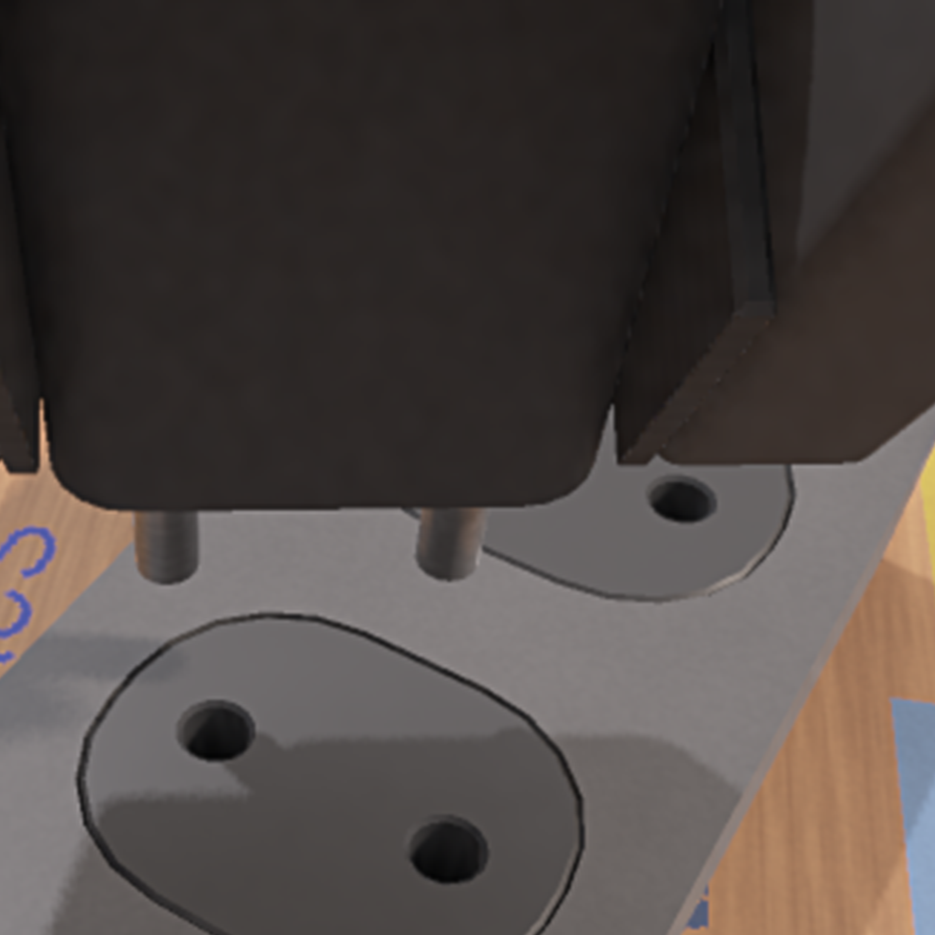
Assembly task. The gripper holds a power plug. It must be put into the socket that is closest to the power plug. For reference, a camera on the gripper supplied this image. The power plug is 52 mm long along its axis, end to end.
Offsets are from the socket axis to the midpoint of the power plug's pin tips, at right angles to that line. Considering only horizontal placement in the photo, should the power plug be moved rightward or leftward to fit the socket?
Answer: It should be moved rightward.
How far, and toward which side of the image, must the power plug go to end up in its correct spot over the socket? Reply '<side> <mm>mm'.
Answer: right 2mm
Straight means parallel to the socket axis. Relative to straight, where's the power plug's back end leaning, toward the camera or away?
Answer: It's leaning toward the camera.
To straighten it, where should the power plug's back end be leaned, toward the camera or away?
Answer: It should be leaned away from the camera.
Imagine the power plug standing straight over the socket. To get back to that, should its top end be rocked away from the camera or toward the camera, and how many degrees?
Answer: Away from the camera, 4 degrees.
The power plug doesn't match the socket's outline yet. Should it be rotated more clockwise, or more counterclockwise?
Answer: It should be rotated more clockwise.
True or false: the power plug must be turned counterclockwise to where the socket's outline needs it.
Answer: False
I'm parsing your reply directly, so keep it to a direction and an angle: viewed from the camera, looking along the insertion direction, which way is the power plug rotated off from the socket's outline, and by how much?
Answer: counterclockwise 34°
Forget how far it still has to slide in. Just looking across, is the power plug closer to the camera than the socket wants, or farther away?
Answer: farther away
